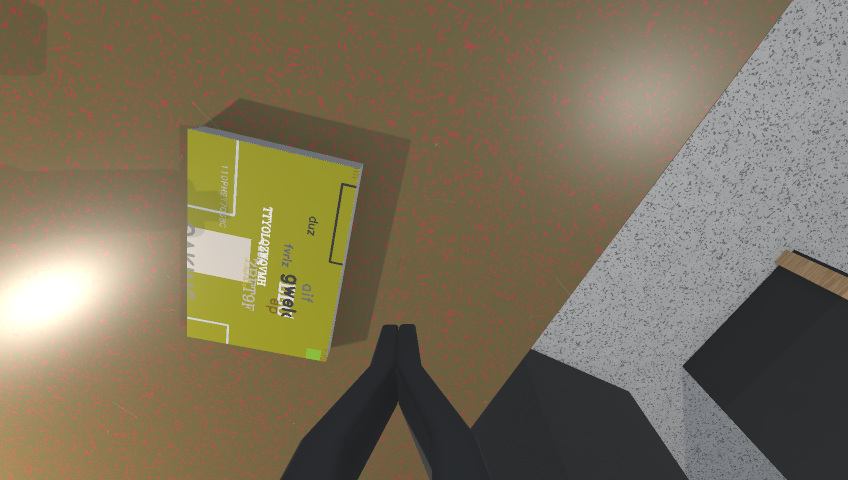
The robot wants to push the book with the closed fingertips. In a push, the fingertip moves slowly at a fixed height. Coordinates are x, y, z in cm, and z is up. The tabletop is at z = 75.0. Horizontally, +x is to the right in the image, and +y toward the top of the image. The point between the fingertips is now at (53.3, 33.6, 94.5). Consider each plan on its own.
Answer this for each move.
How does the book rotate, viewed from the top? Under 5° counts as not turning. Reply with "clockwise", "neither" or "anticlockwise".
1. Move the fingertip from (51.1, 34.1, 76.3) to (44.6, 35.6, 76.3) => anticlockwise
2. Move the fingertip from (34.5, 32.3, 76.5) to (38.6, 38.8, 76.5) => clockwise
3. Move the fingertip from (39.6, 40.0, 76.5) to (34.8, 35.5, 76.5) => anticlockwise
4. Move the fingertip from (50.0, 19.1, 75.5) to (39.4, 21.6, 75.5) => clockwise
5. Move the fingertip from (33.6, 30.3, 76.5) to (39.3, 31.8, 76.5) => clockwise
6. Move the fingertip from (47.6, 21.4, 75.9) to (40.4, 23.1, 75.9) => clockwise
